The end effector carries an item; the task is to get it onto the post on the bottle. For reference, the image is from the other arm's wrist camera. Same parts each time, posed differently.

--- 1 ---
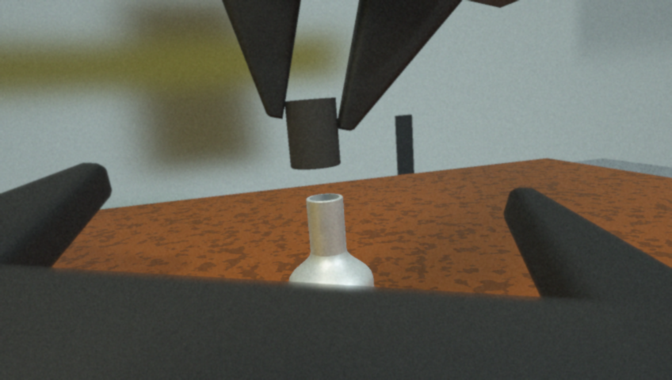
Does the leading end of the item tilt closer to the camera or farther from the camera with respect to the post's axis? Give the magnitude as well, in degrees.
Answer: closer, 1 deg

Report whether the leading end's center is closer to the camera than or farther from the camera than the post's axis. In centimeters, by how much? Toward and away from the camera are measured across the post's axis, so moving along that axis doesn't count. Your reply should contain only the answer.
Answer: farther, 0.14 cm

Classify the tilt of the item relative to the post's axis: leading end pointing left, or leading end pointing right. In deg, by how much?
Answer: 0 deg
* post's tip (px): (324, 197)

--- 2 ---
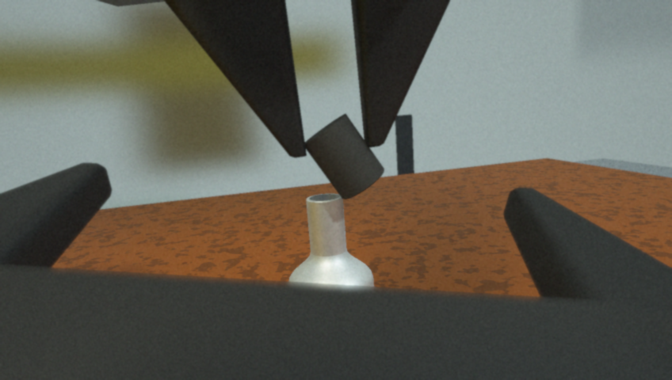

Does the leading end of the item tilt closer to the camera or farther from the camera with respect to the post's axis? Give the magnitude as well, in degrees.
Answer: farther, 2 deg

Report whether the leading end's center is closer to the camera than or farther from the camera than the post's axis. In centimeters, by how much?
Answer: closer, 0.33 cm

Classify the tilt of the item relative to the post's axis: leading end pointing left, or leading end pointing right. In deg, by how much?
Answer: right, 31 deg
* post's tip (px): (324, 197)

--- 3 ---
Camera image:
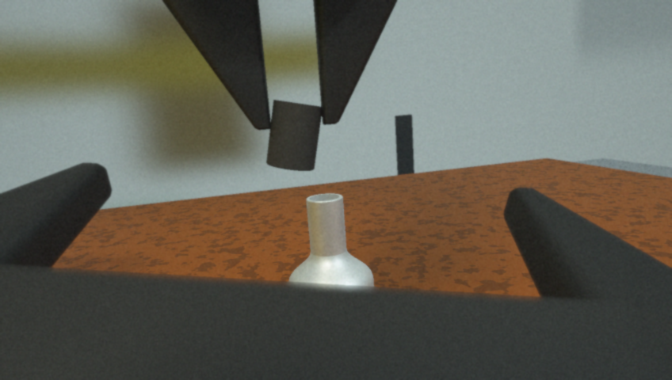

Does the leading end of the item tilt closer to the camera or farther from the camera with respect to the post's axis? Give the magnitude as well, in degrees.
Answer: 0 deg

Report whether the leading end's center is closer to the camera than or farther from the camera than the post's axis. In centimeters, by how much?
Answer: farther, 0.72 cm

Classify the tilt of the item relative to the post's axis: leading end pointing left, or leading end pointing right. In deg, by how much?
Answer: left, 12 deg
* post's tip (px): (324, 197)

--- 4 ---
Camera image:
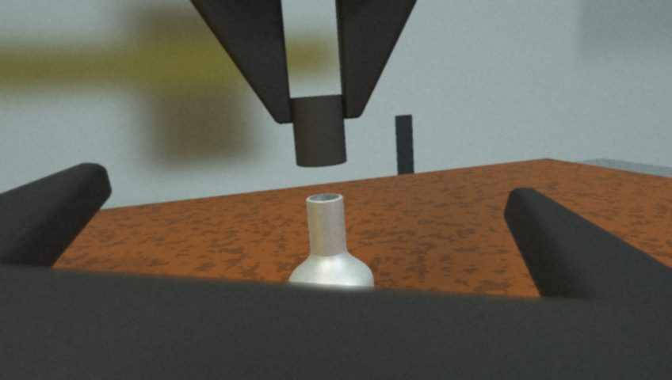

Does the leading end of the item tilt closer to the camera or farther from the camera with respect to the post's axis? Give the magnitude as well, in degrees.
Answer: 0 deg

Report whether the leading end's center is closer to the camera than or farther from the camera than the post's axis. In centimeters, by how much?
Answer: 0.00 cm

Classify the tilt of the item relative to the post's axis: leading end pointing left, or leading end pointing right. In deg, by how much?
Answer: 0 deg
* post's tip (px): (324, 197)

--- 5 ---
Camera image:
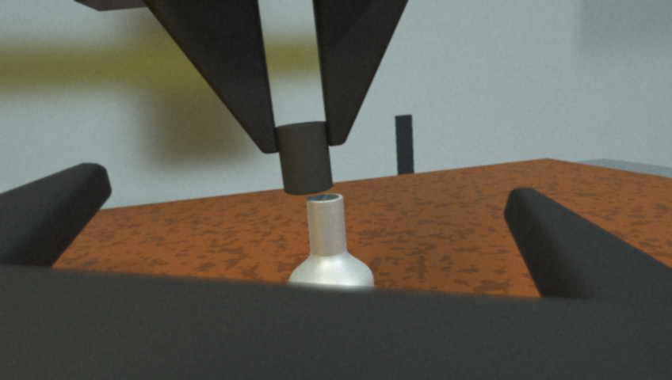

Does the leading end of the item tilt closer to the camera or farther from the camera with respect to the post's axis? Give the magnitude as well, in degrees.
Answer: farther, 2 deg

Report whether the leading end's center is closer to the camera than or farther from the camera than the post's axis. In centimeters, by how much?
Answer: farther, 0.24 cm

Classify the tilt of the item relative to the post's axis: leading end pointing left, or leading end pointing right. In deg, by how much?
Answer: right, 2 deg
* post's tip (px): (324, 197)

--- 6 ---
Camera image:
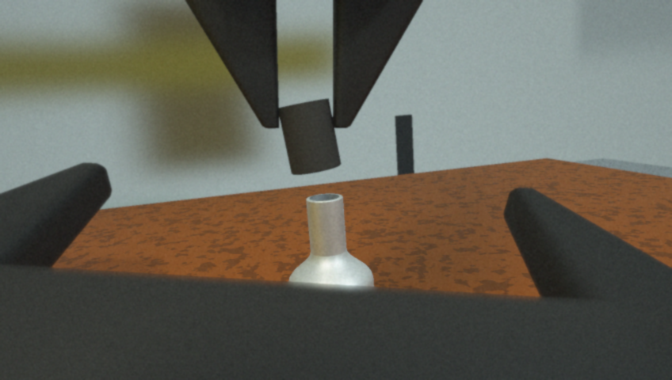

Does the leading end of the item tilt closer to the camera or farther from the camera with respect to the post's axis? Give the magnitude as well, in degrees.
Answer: closer, 2 deg

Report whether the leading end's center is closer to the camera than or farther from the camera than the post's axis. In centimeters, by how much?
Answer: closer, 0.02 cm

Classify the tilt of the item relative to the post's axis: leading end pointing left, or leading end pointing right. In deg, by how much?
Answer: right, 7 deg
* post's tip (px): (324, 197)

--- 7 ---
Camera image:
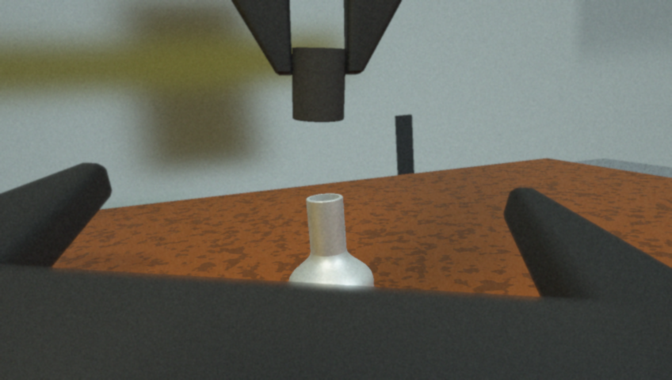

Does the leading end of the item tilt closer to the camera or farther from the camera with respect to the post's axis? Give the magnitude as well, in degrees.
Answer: farther, 5 deg

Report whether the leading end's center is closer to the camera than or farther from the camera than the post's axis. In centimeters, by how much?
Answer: farther, 0.01 cm

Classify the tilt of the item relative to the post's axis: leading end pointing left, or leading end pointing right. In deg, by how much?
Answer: left, 5 deg
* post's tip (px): (324, 197)

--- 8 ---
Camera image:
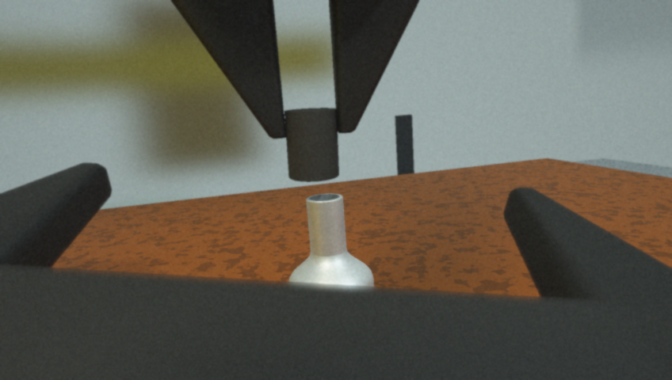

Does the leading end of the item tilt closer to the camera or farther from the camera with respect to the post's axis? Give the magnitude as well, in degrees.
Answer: farther, 3 deg

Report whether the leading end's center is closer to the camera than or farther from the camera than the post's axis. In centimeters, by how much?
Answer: 0.00 cm

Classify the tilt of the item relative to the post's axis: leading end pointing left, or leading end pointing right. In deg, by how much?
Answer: left, 2 deg
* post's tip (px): (324, 197)
